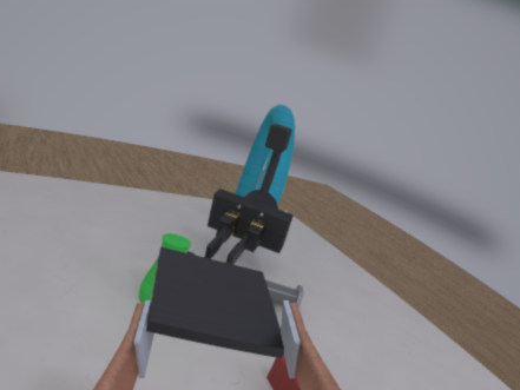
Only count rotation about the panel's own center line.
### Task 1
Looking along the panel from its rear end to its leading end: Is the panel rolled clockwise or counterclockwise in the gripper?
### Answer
Clockwise

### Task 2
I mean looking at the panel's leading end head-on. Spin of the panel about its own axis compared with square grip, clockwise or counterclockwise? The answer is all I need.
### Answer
Counterclockwise

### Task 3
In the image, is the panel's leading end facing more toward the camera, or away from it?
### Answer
Away
